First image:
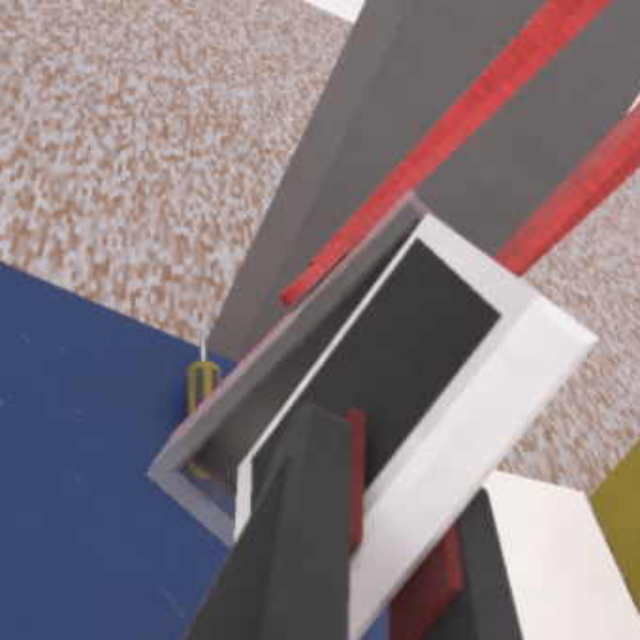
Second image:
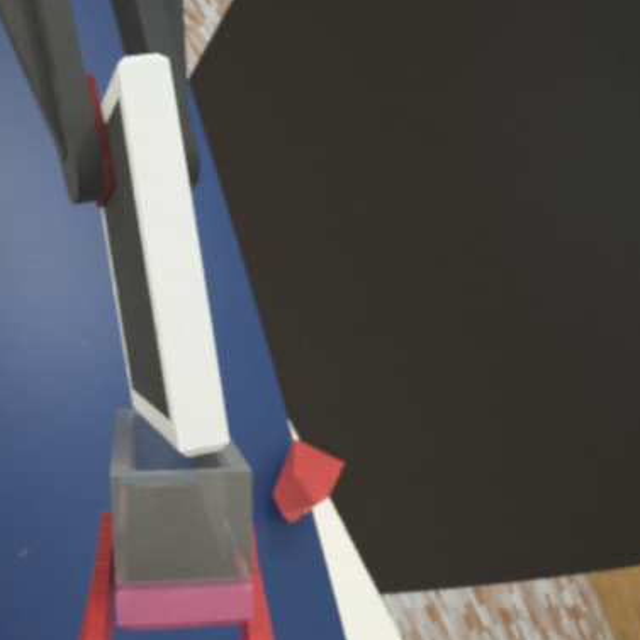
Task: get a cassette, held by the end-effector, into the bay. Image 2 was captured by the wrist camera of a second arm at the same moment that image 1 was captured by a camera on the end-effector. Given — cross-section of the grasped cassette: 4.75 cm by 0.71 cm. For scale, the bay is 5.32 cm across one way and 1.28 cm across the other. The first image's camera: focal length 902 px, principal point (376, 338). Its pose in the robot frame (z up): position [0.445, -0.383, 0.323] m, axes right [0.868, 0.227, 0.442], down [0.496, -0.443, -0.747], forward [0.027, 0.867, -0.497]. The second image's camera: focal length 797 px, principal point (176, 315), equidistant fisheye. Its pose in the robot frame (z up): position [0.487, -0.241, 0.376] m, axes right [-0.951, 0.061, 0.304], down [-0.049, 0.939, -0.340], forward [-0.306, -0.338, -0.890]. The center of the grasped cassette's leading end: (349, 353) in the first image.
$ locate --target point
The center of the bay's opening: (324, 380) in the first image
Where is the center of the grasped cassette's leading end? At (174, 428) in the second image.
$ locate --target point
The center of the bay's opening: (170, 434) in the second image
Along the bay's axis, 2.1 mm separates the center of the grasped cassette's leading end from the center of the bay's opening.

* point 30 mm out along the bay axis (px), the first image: (317, 437)
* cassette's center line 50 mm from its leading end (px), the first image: (398, 498)
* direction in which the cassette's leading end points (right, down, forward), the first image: [-0.12, -0.26, 0.96]
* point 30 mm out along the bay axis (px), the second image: (165, 262)
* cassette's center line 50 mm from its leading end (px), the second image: (127, 131)
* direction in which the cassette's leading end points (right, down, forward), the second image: [0.16, 0.99, 0.05]
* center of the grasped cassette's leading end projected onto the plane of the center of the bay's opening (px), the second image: (174, 440)
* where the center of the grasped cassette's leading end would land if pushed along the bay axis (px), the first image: (349, 351)
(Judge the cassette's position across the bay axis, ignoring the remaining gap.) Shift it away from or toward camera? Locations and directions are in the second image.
Away
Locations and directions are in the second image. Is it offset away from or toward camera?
Toward
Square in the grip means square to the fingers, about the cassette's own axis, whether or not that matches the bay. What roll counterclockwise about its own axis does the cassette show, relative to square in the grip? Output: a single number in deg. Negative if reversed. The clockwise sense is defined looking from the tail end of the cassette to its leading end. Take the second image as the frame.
-7.7
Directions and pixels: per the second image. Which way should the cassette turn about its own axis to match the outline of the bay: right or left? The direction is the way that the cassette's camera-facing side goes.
left
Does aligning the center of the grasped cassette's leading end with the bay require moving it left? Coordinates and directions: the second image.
yes
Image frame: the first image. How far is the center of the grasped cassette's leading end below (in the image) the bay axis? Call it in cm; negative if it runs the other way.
-0.45
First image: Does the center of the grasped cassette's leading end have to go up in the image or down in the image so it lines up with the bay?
down
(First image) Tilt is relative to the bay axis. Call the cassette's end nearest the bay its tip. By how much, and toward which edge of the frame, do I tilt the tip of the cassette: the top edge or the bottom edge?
4.8° toward the bottom edge
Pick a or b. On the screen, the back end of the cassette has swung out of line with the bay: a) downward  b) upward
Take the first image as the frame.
a
